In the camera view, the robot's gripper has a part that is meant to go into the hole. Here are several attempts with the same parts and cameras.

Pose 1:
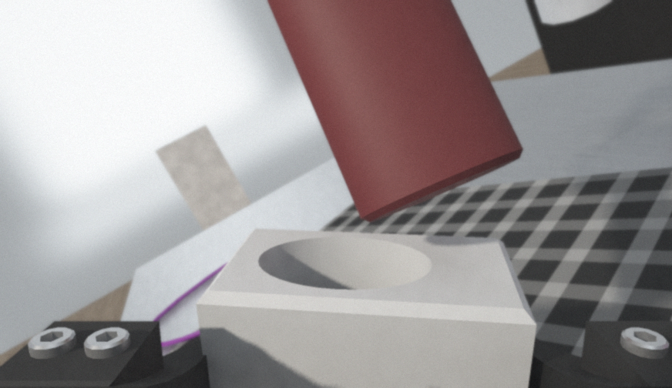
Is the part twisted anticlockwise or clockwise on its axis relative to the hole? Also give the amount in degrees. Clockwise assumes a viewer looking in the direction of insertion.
13.2° anticlockwise
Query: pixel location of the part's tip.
(444, 190)
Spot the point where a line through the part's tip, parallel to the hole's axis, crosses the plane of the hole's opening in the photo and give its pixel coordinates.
(440, 265)

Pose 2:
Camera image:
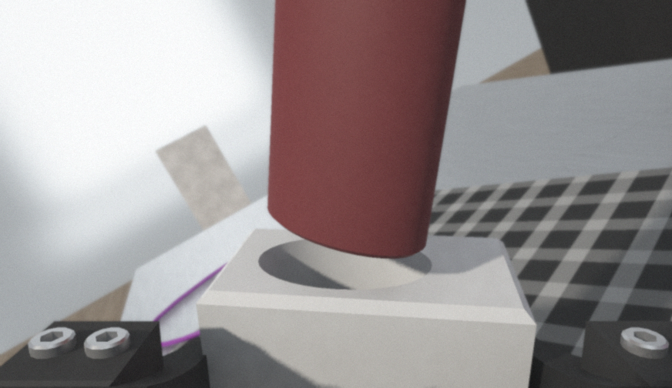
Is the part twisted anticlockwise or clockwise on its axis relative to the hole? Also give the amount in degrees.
25.6° clockwise
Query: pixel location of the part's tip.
(342, 227)
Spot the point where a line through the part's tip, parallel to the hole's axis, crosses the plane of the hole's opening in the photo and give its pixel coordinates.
(343, 270)

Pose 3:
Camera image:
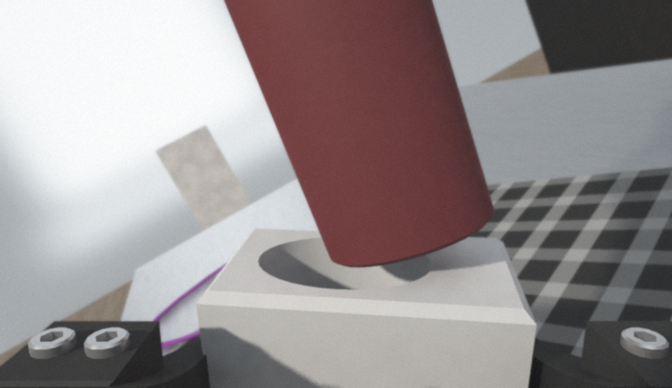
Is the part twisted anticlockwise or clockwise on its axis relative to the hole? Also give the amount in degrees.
0.2° anticlockwise
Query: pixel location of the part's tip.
(410, 238)
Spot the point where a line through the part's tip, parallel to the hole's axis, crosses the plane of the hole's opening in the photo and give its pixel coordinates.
(410, 264)

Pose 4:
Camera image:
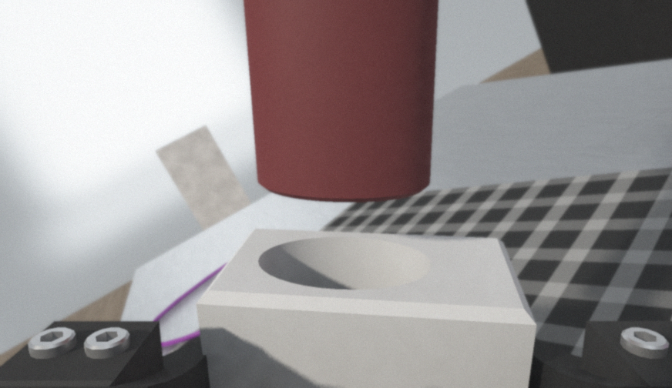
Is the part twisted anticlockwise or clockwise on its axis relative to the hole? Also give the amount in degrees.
0.0°
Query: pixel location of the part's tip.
(342, 186)
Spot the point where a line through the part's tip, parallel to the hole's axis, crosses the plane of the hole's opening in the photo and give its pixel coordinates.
(343, 260)

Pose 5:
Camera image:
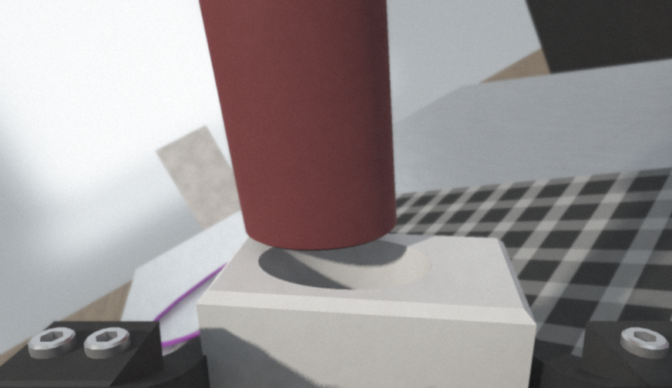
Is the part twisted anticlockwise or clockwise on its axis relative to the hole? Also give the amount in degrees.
1.1° anticlockwise
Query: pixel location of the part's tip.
(320, 228)
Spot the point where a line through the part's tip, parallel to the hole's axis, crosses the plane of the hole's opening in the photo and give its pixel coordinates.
(321, 242)

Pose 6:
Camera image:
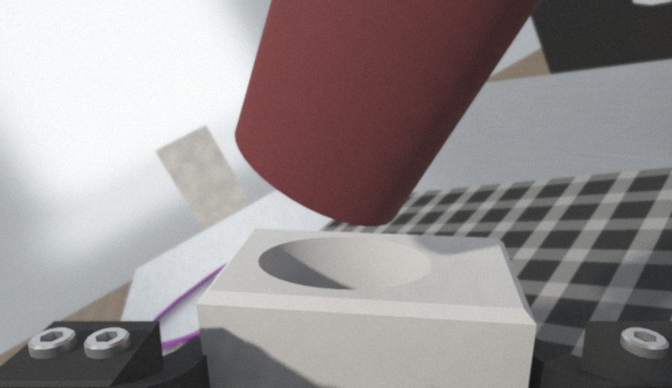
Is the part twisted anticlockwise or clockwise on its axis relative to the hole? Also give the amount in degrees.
12.0° clockwise
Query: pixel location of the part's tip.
(315, 173)
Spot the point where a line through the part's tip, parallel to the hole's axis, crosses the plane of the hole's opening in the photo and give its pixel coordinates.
(318, 269)

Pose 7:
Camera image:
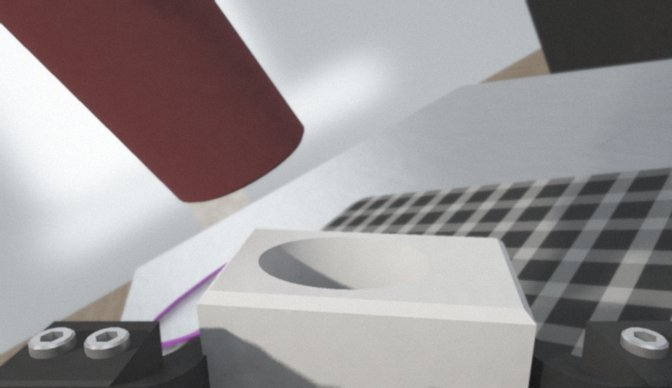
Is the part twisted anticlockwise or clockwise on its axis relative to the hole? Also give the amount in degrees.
0.5° clockwise
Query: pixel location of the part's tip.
(241, 165)
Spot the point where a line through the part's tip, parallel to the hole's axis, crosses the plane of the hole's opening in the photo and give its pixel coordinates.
(248, 239)

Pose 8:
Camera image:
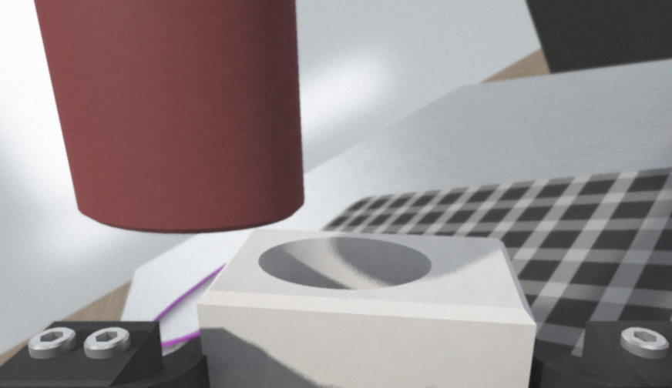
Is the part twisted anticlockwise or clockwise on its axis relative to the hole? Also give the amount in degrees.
0.0°
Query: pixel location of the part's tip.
(192, 208)
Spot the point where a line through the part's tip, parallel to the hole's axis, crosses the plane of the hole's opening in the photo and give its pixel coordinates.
(208, 327)
